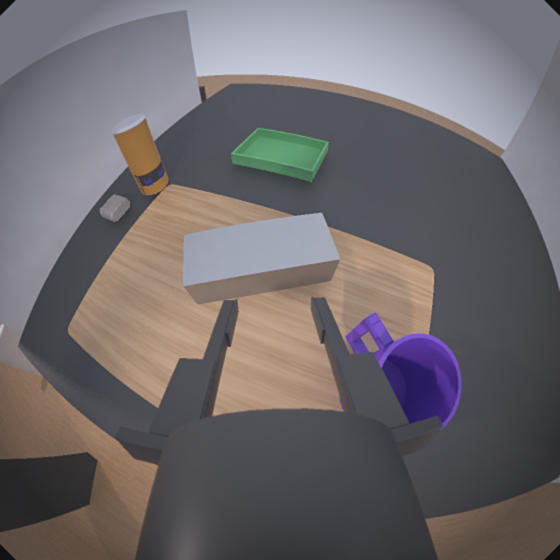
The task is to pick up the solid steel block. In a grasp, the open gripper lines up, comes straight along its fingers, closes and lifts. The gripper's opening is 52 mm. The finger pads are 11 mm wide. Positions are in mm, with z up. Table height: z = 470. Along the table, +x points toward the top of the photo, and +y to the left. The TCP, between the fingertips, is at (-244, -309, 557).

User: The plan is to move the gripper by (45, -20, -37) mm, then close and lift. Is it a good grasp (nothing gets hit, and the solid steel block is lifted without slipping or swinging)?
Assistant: No
